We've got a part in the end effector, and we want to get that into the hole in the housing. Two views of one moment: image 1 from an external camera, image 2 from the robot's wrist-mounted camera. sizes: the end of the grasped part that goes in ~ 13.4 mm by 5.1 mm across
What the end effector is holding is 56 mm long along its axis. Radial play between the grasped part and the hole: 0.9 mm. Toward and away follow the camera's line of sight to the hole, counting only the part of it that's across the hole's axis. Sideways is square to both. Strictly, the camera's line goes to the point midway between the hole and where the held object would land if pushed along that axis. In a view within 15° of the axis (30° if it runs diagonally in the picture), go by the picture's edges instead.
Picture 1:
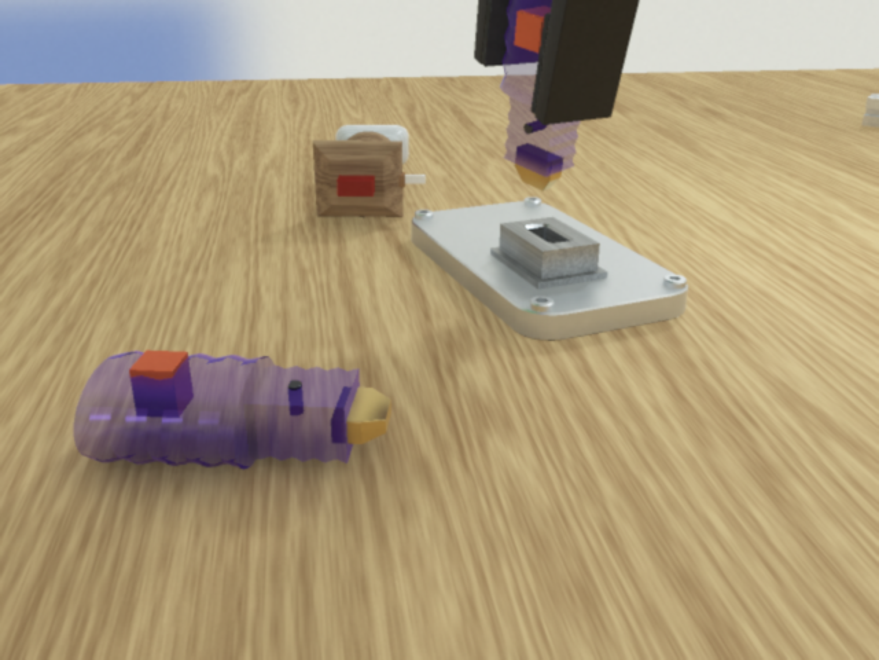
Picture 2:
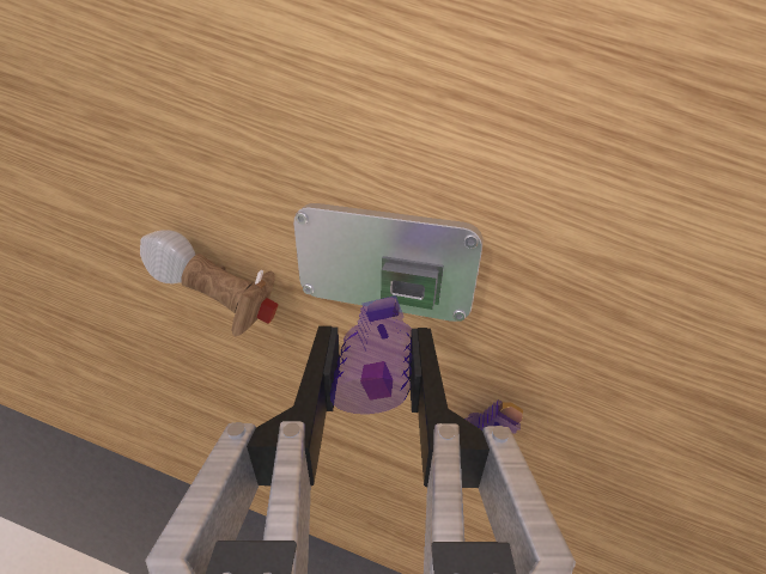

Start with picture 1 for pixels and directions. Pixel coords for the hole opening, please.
[548, 233]
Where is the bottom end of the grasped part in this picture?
[535, 185]
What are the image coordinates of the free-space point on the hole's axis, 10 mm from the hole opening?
[550, 198]
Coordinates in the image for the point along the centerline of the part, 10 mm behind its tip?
[539, 151]
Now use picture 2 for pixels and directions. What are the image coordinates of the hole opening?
[407, 290]
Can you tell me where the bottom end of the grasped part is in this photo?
[384, 301]
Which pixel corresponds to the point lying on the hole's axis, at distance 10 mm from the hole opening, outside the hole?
[402, 301]
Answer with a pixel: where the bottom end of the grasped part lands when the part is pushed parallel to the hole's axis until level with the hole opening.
[391, 288]
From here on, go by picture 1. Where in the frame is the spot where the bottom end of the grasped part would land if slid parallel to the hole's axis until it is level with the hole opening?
[534, 225]
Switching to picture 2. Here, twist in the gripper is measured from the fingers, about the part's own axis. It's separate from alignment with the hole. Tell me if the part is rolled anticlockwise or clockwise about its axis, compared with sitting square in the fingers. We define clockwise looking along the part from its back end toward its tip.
Anticlockwise
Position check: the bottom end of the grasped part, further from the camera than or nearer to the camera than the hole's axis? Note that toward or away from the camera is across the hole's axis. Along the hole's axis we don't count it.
Further
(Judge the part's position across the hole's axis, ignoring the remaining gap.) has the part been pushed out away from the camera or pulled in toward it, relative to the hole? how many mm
pushed out away from the camera, 2.8 mm
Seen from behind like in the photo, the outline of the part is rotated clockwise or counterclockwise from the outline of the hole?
counterclockwise
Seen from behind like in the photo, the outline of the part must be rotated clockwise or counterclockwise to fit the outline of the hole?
clockwise
